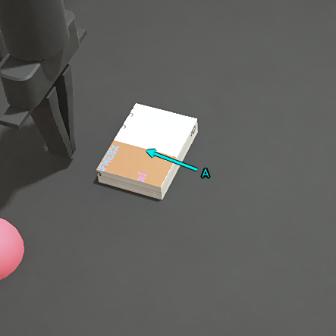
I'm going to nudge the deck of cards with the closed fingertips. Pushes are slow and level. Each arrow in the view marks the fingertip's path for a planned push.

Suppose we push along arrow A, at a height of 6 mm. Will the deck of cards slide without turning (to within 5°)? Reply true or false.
true
